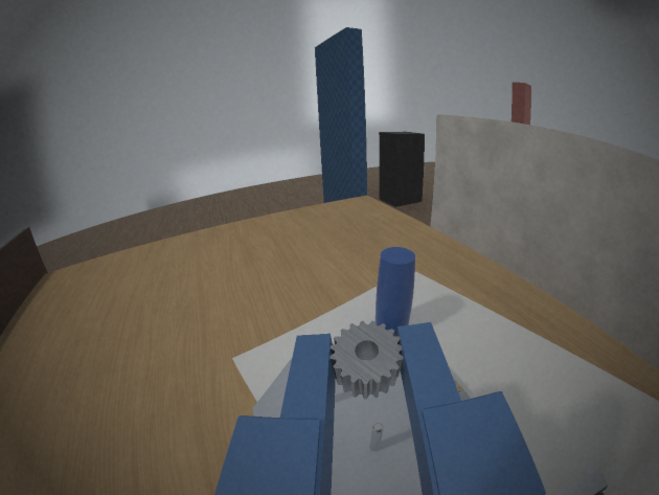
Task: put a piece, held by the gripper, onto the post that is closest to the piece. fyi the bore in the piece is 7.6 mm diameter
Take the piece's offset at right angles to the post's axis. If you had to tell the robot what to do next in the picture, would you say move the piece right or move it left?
I'd say move it right.
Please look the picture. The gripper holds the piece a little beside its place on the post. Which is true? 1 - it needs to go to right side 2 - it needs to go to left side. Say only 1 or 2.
1
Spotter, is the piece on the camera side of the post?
Yes
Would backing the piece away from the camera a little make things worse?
No
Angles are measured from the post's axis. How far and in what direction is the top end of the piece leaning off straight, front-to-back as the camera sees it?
12° toward the camera
